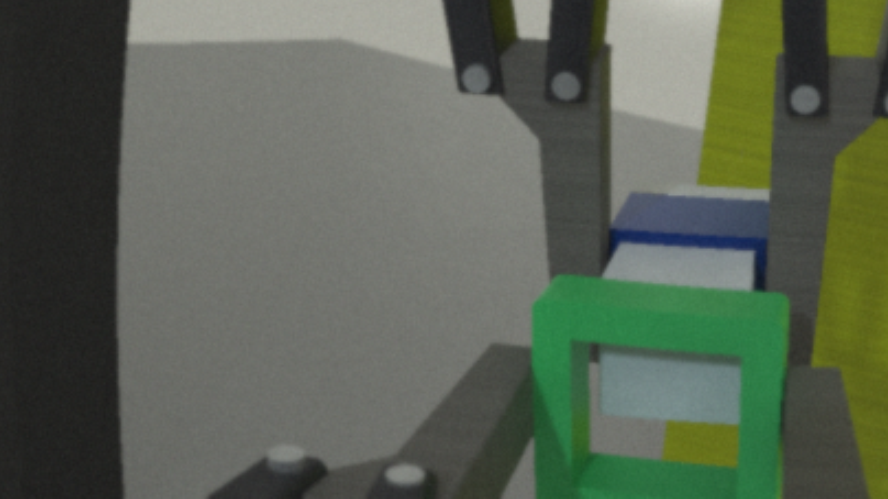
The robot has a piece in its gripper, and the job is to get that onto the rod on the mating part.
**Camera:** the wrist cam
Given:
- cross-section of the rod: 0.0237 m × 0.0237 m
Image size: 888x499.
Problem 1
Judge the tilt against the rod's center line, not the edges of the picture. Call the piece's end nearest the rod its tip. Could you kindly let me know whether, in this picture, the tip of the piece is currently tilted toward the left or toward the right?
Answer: The tip is tilted toward the right.

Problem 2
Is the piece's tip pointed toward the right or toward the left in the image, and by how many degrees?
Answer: Toward the right, 3°

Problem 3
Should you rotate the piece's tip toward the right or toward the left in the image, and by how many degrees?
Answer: Toward the left, 3°

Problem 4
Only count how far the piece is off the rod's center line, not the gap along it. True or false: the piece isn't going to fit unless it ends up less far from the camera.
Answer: True

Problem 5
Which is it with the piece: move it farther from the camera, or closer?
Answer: Move it closer to the camera, 5.9 mm.
